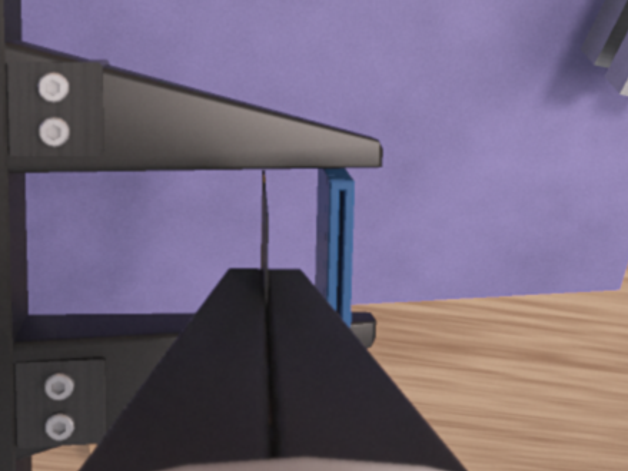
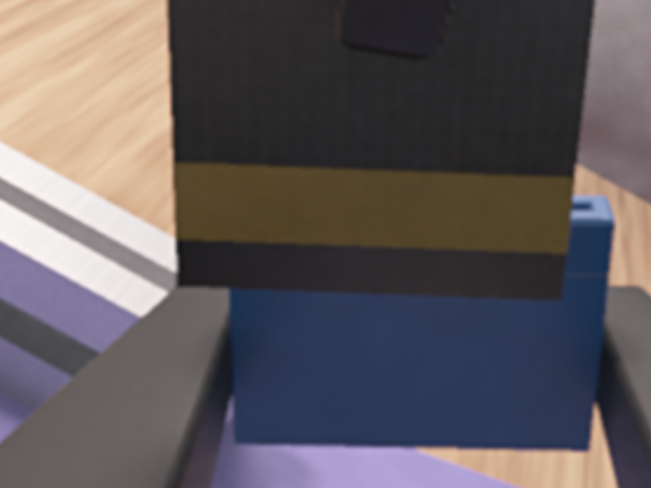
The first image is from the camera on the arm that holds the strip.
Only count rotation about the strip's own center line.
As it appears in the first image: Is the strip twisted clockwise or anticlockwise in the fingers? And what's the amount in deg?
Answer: 0°
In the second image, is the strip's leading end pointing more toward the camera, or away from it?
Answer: Away
